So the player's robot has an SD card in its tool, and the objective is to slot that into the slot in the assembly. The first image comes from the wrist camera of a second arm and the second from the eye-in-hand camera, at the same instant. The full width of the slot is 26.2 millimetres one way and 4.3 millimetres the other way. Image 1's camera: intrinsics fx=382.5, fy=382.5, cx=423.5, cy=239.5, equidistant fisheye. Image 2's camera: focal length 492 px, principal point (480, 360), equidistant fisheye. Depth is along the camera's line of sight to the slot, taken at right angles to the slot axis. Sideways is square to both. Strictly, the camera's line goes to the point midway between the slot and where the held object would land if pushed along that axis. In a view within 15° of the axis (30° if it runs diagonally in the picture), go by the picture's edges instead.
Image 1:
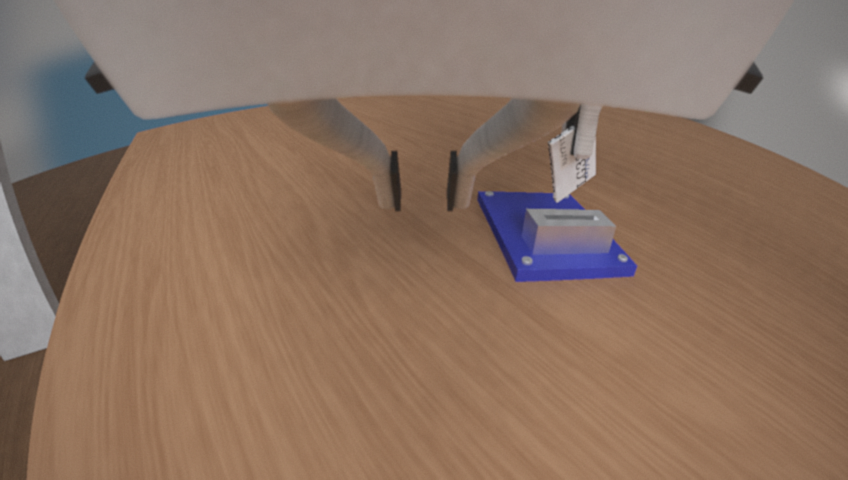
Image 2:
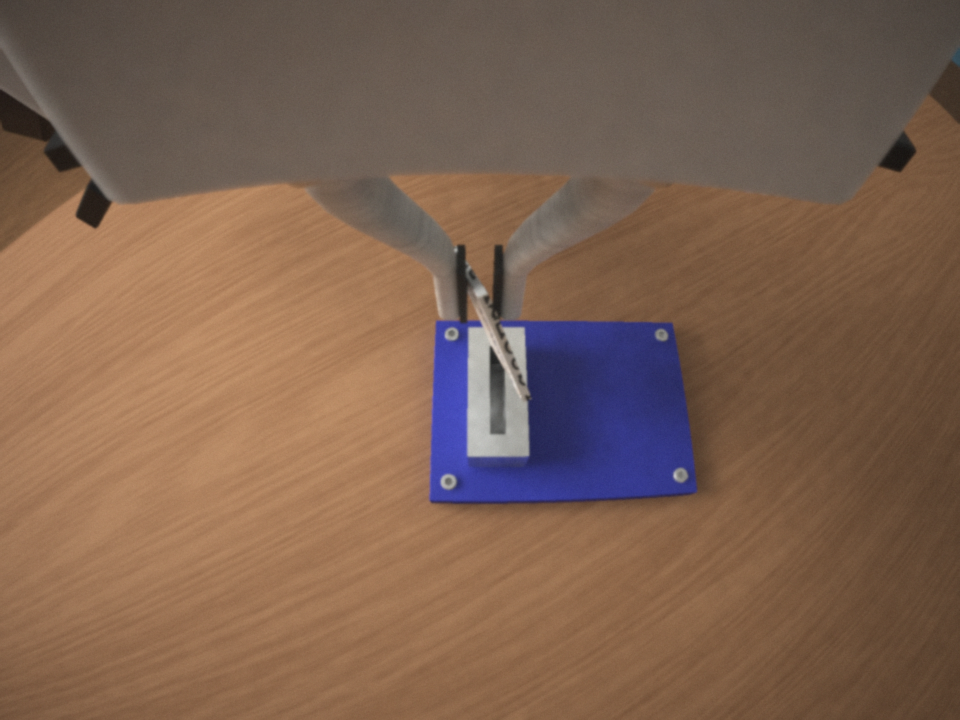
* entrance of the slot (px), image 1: (571, 217)
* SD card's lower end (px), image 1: (575, 187)
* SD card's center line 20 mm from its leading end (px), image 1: (573, 152)
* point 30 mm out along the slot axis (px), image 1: (584, 152)
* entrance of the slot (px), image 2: (497, 388)
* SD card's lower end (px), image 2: (510, 370)
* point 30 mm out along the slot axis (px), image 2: (501, 340)
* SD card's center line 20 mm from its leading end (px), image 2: (484, 310)
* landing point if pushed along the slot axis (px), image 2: (507, 389)
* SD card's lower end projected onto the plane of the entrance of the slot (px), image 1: (569, 214)
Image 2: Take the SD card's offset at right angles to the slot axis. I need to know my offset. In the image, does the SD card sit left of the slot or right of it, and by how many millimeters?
Right of it, 2.8 mm
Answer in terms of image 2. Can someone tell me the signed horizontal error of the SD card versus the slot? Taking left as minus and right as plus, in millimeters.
+2.8 mm
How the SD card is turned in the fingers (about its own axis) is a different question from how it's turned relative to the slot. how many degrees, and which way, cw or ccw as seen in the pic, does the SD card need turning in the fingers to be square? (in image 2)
18° cw
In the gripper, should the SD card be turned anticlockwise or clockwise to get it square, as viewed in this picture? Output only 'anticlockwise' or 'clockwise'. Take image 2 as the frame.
clockwise
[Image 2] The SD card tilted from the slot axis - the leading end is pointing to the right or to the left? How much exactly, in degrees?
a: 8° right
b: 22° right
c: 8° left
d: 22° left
b
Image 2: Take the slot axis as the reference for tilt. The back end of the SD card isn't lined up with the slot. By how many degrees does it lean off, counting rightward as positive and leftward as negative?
-22°
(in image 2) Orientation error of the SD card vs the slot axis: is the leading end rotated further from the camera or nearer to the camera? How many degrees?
20° nearer
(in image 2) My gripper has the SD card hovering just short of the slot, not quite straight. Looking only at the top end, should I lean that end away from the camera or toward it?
Toward the camera.
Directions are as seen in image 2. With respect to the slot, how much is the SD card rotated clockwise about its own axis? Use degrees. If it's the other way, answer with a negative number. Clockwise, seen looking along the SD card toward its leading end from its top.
-22
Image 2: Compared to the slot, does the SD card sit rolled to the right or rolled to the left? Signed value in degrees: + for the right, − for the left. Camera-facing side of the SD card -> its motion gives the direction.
22
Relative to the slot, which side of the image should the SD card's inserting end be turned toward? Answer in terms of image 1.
Left
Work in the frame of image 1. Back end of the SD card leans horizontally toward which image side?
Left
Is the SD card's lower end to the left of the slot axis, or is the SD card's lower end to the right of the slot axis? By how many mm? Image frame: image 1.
1.2 mm left
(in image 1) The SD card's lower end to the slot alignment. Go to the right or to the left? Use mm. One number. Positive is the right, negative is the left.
1.2
